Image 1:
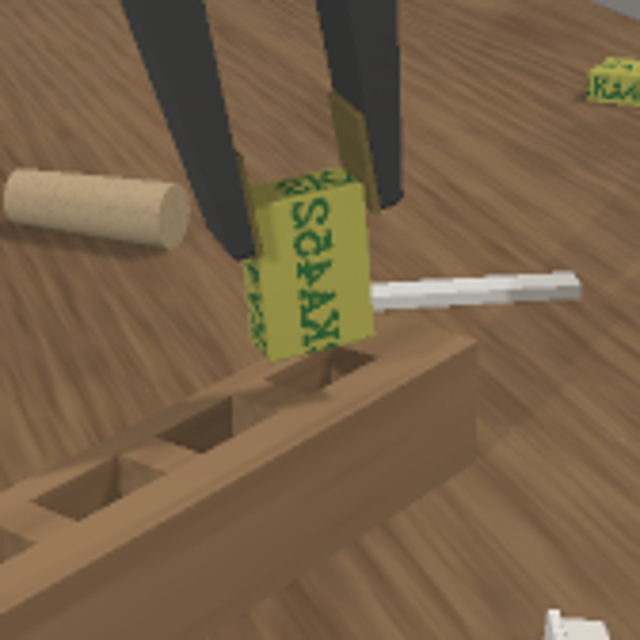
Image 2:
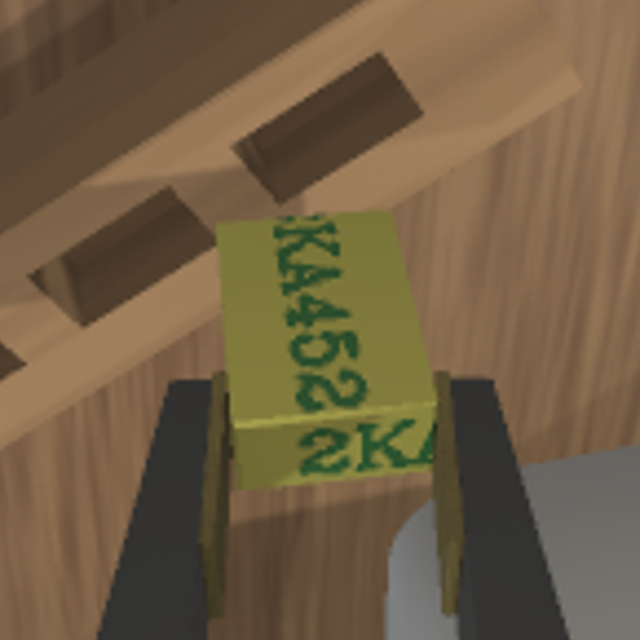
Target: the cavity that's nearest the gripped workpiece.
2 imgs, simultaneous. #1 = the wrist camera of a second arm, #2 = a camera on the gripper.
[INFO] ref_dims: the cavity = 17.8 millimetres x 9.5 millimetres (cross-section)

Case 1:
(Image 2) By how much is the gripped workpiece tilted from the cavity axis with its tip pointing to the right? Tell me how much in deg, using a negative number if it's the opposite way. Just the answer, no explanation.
5
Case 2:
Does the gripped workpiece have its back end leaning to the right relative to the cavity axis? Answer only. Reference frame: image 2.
No
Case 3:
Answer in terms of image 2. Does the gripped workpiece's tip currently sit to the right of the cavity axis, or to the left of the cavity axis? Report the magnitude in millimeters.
Left, 6.0 mm
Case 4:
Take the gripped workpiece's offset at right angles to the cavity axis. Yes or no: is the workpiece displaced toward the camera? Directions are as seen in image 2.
No
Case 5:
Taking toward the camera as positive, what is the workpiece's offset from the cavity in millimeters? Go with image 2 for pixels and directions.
-6.2 mm
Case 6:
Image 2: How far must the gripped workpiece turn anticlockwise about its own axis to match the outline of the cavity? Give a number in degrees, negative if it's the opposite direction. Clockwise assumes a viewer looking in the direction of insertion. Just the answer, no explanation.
30
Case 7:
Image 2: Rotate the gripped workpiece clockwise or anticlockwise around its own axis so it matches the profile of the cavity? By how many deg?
Anticlockwise, 30°
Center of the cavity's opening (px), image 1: (321, 368)
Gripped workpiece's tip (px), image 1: (312, 340)
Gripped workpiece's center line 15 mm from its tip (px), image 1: (304, 250)
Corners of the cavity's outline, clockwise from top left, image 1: (262, 379), (331, 343), (379, 357), (310, 394)
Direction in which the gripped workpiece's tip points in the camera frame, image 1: [0.12, 0.90, 0.42]
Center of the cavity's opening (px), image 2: (328, 130)
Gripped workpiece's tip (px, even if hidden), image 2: (303, 246)
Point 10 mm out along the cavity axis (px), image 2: (350, 188)
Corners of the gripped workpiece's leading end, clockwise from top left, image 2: (219, 223), (385, 209), (383, 268), (224, 283)
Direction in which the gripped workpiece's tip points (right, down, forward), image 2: [-0.13, -0.59, 0.80]
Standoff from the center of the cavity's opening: 8.4 mm
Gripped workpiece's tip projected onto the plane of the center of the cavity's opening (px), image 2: (288, 196)
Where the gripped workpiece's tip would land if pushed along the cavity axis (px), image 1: (313, 391)
